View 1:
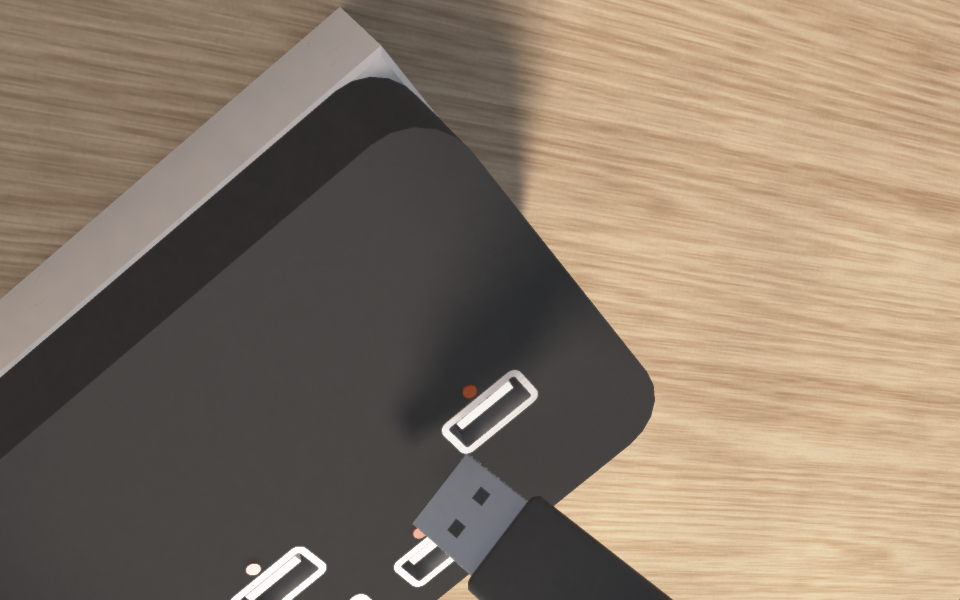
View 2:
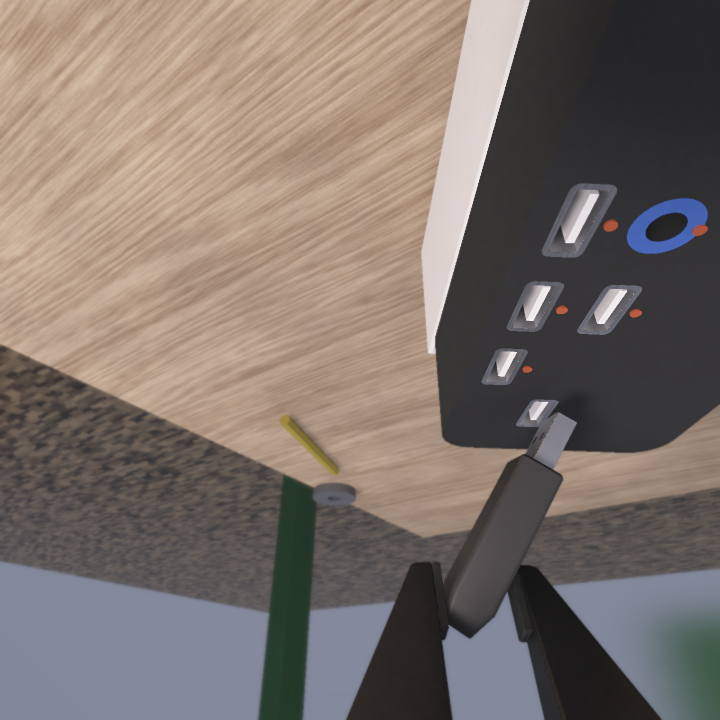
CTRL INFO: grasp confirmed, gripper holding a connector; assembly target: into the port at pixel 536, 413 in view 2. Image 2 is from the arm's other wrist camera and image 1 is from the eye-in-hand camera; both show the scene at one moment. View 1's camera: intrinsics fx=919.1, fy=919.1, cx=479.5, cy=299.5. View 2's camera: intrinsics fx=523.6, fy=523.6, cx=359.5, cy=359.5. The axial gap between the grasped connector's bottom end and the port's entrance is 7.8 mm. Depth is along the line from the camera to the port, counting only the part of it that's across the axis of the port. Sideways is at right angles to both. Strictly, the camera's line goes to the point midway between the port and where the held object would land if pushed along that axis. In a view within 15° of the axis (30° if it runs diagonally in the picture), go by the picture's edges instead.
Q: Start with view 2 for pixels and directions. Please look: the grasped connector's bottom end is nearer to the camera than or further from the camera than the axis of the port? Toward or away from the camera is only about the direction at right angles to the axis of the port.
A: Nearer

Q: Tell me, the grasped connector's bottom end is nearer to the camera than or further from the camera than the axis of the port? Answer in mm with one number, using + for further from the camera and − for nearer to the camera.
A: -10

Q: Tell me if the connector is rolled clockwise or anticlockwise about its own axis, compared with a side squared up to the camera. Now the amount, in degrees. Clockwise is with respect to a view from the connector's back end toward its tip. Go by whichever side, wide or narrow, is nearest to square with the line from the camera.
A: Clockwise, 11°

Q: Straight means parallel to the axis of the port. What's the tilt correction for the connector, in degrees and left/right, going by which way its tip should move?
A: 35° left

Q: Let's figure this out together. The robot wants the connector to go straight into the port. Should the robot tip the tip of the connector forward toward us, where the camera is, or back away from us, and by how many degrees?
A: Back away from us, 3 degrees.

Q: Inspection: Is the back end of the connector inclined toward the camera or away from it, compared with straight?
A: The back end is inclined 3° away from the camera.
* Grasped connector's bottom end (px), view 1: (444, 490)
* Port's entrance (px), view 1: (490, 412)
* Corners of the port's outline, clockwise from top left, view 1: (447, 429), (513, 375), (531, 395), (467, 448)
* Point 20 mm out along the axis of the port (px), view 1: (535, 494)
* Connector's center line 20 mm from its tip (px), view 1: (555, 583)
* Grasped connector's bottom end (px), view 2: (558, 421)
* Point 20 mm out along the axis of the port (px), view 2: (551, 491)
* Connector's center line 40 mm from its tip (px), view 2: (473, 586)
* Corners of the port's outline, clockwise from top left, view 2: (534, 401), (554, 402), (537, 425), (519, 424)
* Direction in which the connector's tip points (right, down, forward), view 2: [0.53, -0.81, 0.24]
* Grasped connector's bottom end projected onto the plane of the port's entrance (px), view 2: (552, 391)
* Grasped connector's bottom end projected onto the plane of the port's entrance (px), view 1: (431, 459)

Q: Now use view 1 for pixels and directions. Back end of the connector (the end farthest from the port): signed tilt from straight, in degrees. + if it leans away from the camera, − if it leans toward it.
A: 26°

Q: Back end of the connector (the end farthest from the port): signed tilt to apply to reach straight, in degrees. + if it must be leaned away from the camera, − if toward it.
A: -26°
